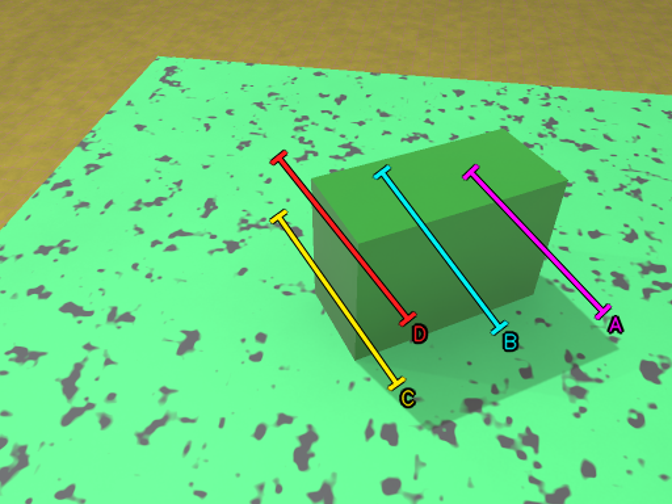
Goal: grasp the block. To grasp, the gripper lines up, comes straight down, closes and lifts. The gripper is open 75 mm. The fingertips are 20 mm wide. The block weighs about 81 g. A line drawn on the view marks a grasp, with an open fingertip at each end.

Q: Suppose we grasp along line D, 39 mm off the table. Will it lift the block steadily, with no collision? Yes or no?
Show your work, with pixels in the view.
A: Open fingertips: (278, 157) and (407, 319)
Way in: clear.
The fingers overlap it by 7 mm from their tips.
Width at the pads: 30 mm
Once gripped, the pads press on it head-on.
Weight: about 81 g
Center of mass: (431, 241), 29 mm horizontally from the middle of where it's gripped
The pads can hold that.
Answer: Yes
